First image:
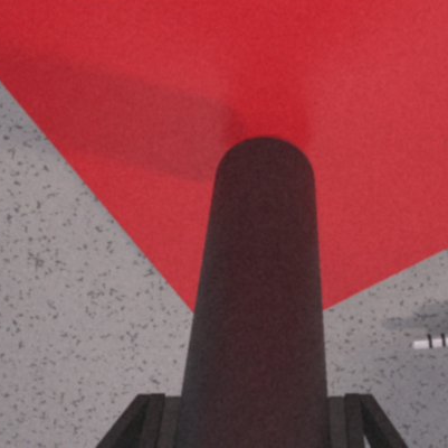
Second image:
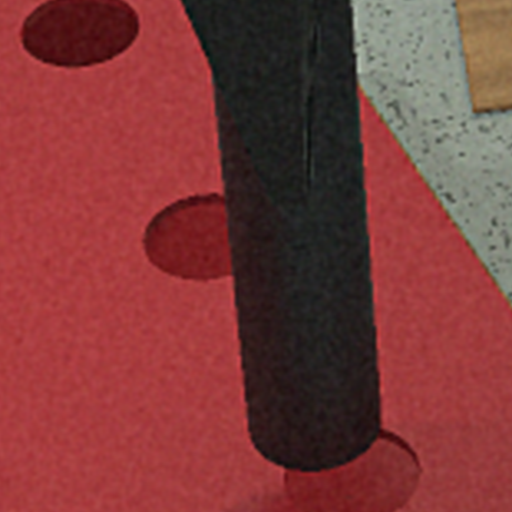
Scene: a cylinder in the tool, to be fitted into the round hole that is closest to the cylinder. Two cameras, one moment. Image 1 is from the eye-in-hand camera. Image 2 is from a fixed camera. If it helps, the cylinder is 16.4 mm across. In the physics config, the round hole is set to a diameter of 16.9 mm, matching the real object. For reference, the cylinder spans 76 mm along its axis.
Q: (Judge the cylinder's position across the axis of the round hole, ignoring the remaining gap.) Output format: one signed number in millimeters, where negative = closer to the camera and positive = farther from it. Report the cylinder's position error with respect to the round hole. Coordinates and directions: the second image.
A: 1

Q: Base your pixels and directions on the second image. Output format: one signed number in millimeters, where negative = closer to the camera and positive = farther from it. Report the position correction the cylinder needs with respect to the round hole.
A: -1

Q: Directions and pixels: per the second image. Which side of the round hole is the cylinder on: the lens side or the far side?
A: the far side

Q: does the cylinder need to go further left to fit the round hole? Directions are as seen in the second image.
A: no

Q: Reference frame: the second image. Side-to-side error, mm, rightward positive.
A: -4 mm
